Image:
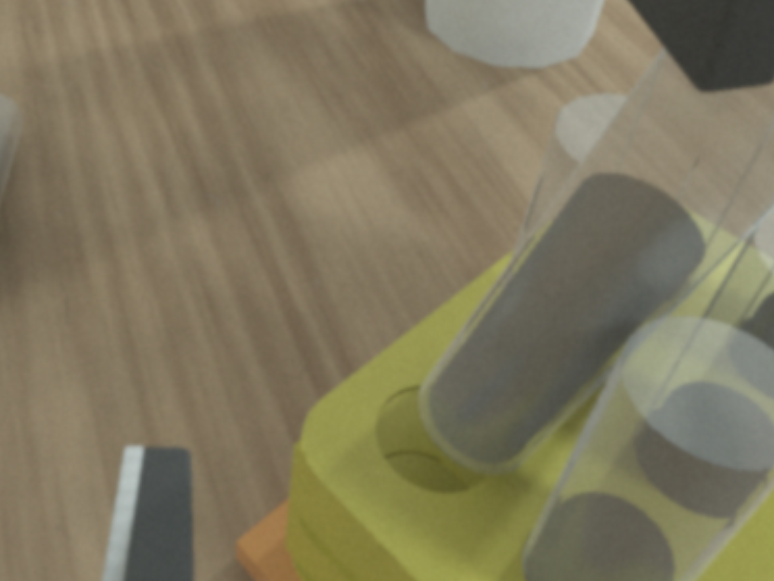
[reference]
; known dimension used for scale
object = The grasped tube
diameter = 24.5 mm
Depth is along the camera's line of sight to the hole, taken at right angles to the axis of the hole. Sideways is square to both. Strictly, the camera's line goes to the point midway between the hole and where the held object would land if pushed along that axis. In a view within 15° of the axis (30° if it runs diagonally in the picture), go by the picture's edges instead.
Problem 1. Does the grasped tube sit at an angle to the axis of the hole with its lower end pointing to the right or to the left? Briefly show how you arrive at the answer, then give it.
Lower end at (473, 419)
50 mm back along its center line: (597, 272)
If it were straight, that would be at (528, 260)
The difference has a component of 70.4 px to the right
At about 6.48 px/mm, that's 70.4 / 6.48 = 10.9 mm
Its tail end leans asin(10.9 / 50) = 13° that way, so its lower end points to the left
So: Left
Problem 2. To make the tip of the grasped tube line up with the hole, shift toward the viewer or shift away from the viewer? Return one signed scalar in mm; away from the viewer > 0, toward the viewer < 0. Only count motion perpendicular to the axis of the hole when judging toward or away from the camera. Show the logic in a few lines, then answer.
Lower end at (473, 419), hole at (436, 436)
Gap along the axis ≈ 5.5 mm
Pushed straight in, it lands at (468, 433)
Its miss has a component of 14.7 px away from the viewer
Scale that way ≈ 4.08 px/mm
Offset = 14.7 / 4.08 = 3.6 mm
So: -3.6
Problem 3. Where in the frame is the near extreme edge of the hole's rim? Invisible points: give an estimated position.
(419, 487)
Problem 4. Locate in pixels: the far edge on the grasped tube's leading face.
(484, 379)
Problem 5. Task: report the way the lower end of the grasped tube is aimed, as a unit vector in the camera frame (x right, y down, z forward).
[-0.20, 0.69, 0.69]
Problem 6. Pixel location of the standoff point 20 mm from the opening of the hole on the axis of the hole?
(452, 382)
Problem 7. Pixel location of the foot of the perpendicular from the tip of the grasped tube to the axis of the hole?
(440, 422)
